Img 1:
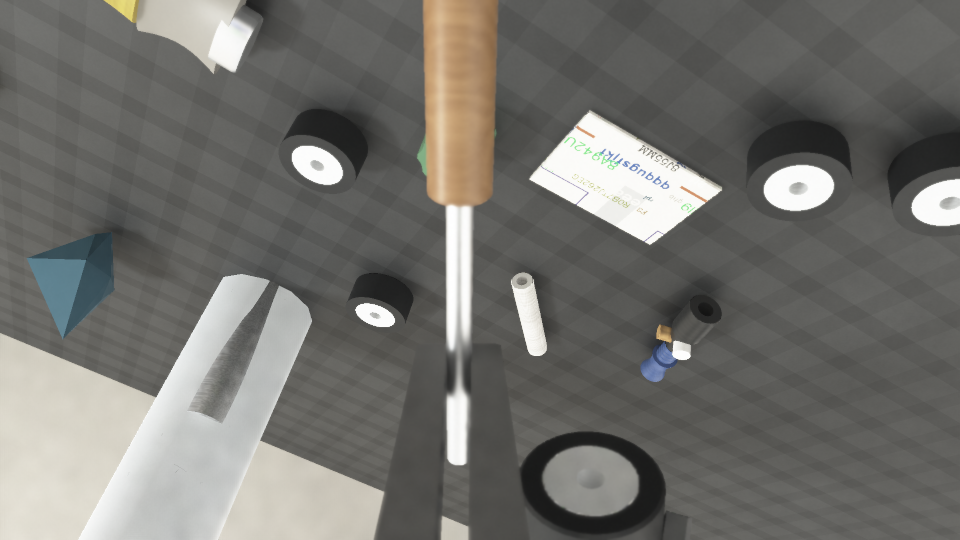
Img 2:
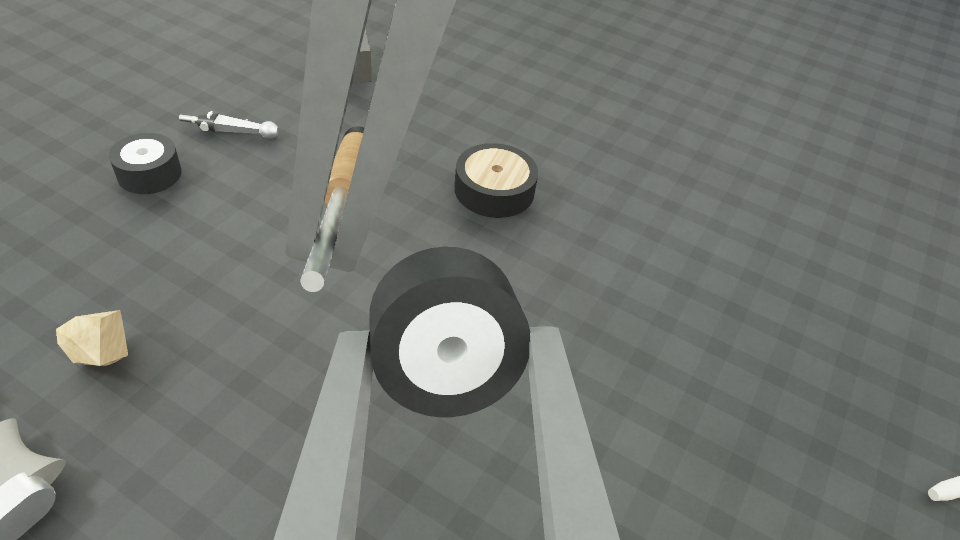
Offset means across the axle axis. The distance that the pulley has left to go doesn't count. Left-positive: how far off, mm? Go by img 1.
-30.5 mm

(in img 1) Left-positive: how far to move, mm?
30.5 mm

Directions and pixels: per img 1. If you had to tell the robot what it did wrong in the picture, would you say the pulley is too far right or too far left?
I'd say it's too far right.

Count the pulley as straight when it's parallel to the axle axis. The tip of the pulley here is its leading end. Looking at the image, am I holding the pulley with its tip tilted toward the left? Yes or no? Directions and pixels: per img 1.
Yes
